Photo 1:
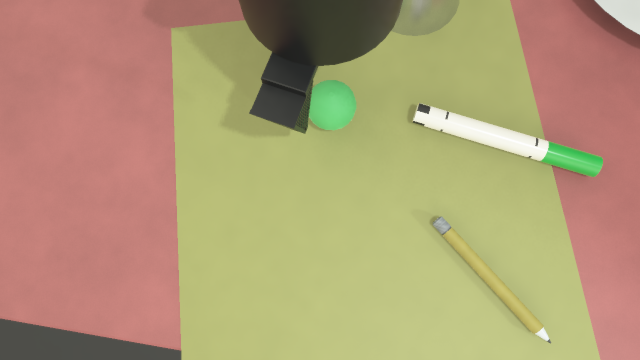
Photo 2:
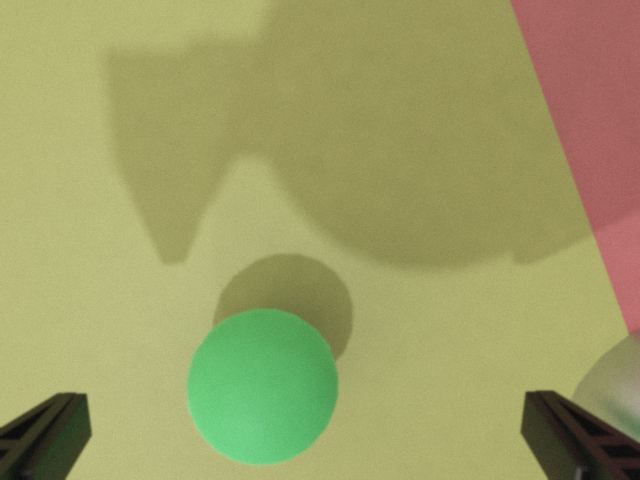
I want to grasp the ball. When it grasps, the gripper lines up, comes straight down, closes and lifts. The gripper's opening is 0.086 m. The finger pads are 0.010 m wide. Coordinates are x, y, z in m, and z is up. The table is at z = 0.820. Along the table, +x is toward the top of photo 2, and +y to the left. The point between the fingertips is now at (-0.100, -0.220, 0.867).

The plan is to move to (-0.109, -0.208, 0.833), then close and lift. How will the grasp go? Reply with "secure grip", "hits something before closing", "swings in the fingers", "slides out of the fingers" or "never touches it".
secure grip

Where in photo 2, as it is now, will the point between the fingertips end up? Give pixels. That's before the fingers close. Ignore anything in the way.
(265, 367)

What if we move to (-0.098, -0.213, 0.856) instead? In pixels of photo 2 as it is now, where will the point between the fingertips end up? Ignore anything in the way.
(277, 375)
